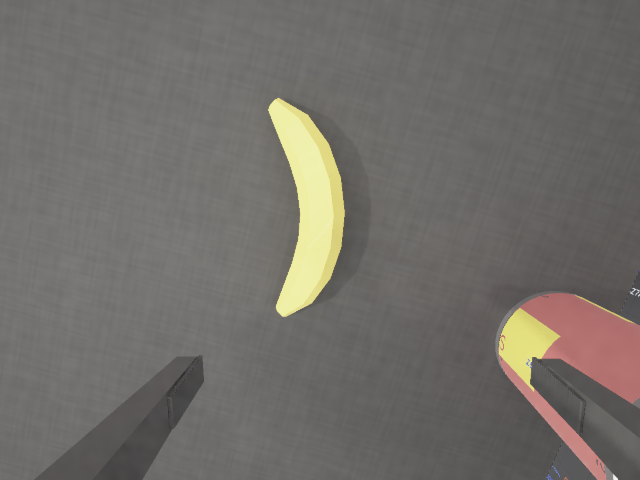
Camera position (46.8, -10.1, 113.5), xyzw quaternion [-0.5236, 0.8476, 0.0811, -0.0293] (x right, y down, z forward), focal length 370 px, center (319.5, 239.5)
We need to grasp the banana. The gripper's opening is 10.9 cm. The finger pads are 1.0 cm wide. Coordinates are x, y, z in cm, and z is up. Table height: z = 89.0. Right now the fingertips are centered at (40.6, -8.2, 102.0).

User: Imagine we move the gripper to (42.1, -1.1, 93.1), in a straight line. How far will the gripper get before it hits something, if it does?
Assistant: All the way
